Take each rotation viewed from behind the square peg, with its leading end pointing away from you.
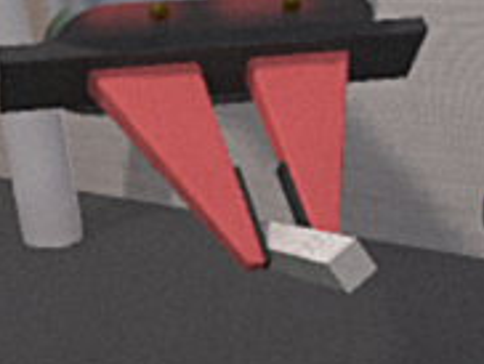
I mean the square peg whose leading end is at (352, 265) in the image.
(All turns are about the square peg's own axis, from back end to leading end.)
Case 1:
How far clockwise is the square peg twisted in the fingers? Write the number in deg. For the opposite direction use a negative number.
31.9
